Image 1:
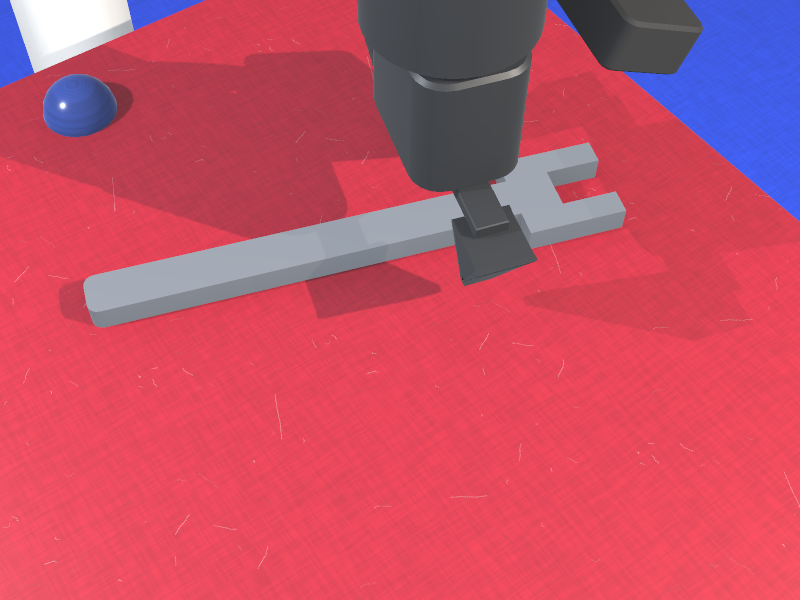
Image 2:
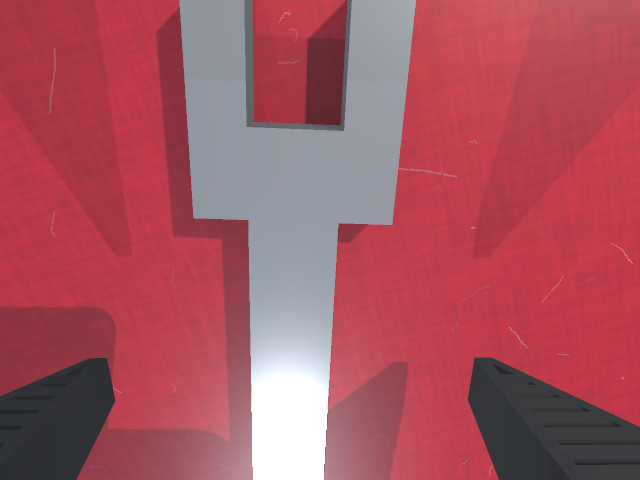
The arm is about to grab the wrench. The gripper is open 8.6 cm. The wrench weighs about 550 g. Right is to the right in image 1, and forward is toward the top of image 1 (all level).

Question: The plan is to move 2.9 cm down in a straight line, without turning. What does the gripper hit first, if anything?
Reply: The table
